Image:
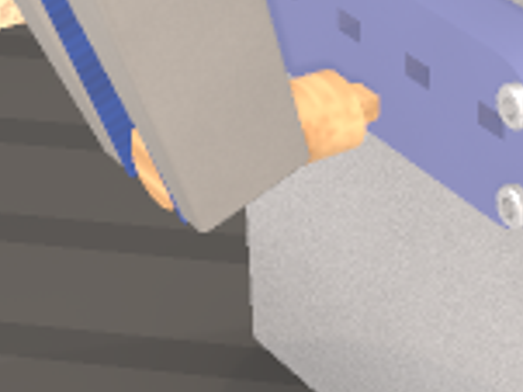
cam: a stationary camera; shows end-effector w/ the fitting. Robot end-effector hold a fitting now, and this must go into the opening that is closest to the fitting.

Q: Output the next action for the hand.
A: Move the fitting 1.7 mm up in the image and 4.0 mm farther from the camera. Then slide it straight in.

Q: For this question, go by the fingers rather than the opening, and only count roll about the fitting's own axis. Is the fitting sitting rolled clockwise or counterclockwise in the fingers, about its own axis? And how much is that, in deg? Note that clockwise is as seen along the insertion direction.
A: Can't tell exactly from this view: somewhere between 16 degrees clockwise and 21 degrees counterclockwise. I'd look again from closer, or from another side.

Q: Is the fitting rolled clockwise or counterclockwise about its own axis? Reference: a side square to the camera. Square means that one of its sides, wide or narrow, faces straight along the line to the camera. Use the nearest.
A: Clockwise
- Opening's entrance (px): [417, 71]
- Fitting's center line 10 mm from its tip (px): [308, 118]
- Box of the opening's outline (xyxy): [404, 51, 429, 91]
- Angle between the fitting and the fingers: 71 degrees
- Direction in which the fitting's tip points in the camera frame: [0.84, -0.31, 0.44]
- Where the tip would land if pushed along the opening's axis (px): [434, 79]
